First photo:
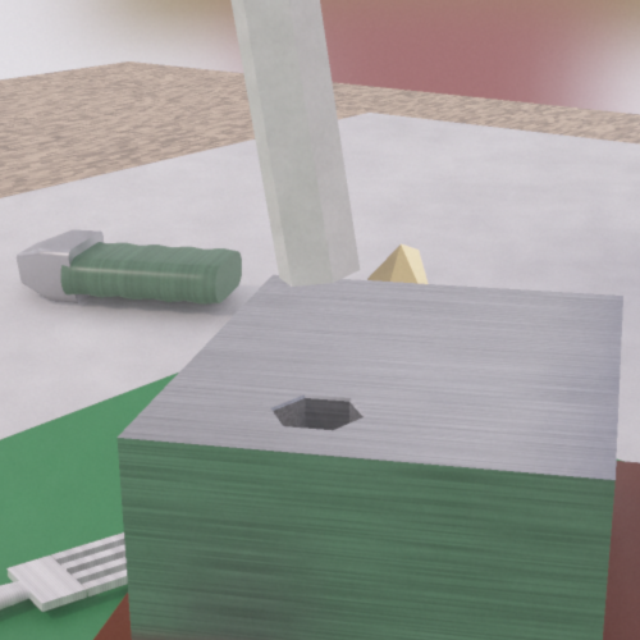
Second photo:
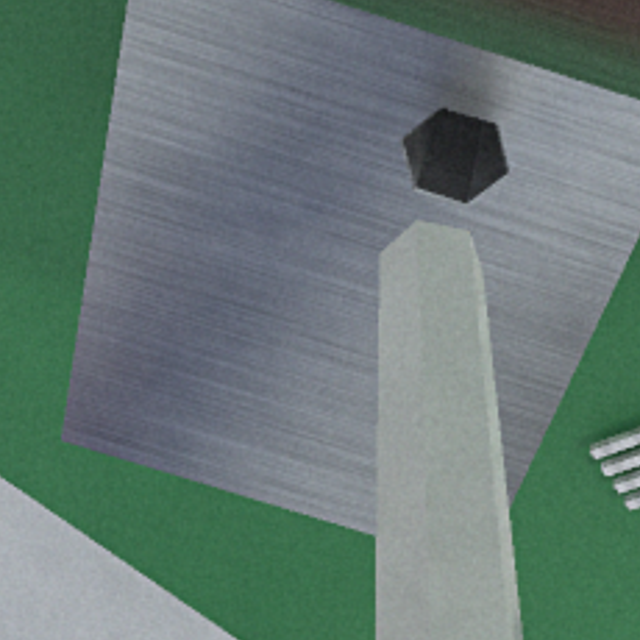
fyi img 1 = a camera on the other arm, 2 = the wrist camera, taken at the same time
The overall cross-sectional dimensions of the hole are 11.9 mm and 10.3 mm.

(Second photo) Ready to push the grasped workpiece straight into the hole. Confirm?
Not yet. Swing the grasped workpiece's tail end 8° left, pivoting on its tip. Twist it 2° clockwise, as seen from its tail end. Shift the grasped workpiece 2 mm towards the camera. Then push it straight in.
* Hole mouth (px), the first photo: (318, 411)
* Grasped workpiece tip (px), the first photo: (319, 273)
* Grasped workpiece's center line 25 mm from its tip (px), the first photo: (286, 69)
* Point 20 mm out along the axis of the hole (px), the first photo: (316, 259)
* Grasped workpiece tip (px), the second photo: (431, 263)
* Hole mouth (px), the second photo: (454, 158)
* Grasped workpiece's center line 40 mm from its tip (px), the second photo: (447, 580)
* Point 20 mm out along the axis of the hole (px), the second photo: (433, 258)
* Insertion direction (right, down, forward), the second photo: [0.14, -0.56, 0.82]
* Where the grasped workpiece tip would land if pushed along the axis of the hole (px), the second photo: (450, 175)
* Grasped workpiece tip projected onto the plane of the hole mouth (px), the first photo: (320, 405)

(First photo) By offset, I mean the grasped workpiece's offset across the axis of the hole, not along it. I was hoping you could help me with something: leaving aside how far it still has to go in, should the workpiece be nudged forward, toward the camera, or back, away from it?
forward

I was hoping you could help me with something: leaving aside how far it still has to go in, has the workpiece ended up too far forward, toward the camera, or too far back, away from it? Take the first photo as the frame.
back

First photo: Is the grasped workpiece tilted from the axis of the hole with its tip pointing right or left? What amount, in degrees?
Right, 8°

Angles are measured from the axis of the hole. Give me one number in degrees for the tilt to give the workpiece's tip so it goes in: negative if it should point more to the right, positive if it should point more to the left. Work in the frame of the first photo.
+8°
